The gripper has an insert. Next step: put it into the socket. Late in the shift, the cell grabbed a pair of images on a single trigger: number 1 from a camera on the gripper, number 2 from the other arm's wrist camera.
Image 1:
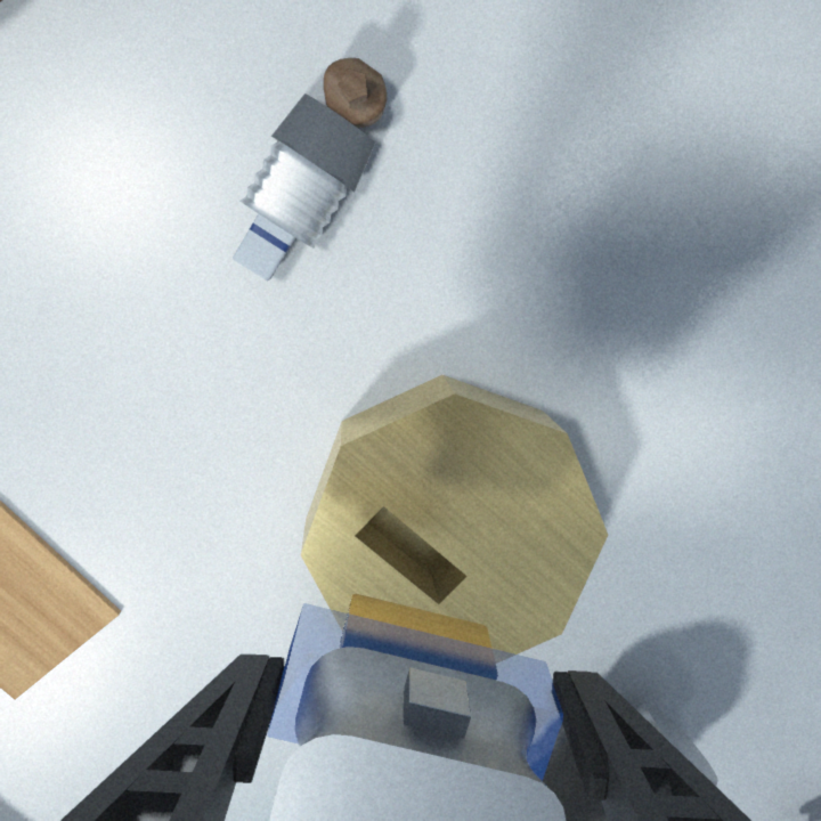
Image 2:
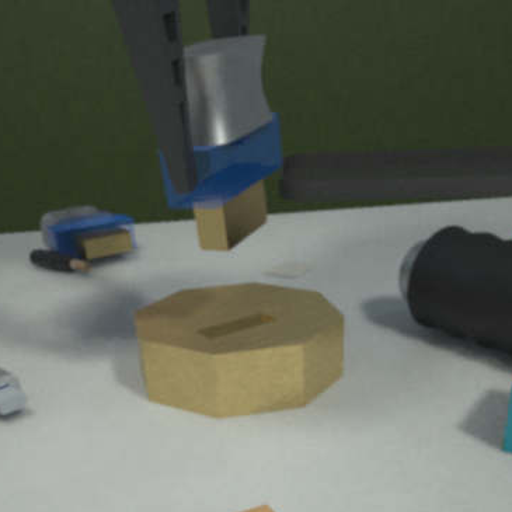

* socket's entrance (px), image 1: (411, 556)
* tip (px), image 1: (413, 629)
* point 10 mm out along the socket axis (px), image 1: (415, 577)
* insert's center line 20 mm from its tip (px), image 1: (414, 690)
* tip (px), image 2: (235, 236)
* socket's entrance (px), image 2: (236, 325)
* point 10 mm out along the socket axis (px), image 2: (235, 294)
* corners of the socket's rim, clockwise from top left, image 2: (193, 331), (261, 312), (279, 319), (210, 339)
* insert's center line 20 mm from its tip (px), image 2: (225, 164)
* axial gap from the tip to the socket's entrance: 28.3 mm
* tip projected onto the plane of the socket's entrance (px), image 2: (239, 327)
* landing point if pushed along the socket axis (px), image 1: (402, 562)
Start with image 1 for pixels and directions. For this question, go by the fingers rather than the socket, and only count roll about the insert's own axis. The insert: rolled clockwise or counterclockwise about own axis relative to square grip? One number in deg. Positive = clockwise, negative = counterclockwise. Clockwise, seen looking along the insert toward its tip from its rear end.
11.4
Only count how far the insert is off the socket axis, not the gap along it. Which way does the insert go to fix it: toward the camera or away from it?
Toward the camera, 0.9 mm.
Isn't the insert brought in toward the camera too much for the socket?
No
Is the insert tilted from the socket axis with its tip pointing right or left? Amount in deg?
4.1° right
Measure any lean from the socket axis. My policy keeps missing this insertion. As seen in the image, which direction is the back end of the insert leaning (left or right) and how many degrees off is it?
Left, 4.1 degrees
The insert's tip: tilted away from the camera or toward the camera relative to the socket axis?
away
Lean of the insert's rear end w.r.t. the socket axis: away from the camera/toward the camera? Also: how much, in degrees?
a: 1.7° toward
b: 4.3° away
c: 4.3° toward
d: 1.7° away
c
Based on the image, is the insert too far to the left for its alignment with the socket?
Yes
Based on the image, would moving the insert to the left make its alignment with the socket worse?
Yes
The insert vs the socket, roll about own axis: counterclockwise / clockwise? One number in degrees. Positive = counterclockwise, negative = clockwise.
28.3
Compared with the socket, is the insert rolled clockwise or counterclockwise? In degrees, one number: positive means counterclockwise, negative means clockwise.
28.3
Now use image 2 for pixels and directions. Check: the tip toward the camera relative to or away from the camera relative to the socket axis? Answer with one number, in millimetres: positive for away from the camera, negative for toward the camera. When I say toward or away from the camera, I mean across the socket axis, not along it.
-2.3
